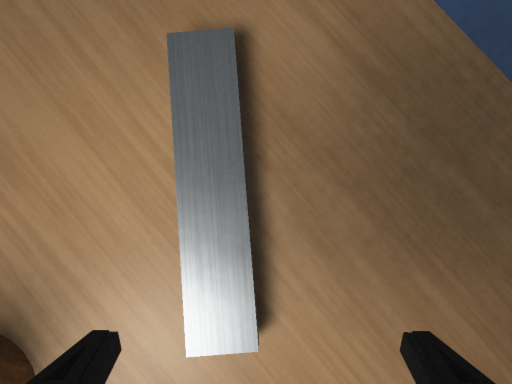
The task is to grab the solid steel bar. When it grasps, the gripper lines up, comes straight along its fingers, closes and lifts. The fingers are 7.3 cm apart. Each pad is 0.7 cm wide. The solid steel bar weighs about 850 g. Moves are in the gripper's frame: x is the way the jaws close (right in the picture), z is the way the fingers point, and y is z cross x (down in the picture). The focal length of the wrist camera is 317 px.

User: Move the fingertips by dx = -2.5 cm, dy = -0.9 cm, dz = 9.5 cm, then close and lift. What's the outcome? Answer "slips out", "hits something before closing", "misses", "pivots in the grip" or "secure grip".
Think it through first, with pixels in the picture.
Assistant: Open fingertips: [144, 186] and [282, 185]
Their height above the table: 0.6 cm
Way in: clear.
The fingers overlap it by 1.7 cm from their tips.
Width at the pads: 3.5 cm
Once gripped, the pads press on it about 5° from head-on.
Weight: about 850 g
Center of mass: [213, 188]
The pads can hold that.
Answer: secure grip

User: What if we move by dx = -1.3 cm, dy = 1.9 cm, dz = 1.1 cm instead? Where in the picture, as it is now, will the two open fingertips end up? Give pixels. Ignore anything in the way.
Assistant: [103, 358] and [334, 359]

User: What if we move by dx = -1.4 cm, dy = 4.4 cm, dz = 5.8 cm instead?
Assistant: [155, 314] and [306, 314]

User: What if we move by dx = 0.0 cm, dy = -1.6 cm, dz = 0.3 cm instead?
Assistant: [116, 281] and [405, 281]

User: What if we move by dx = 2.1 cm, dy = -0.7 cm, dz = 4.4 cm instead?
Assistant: [219, 235] and [410, 235]
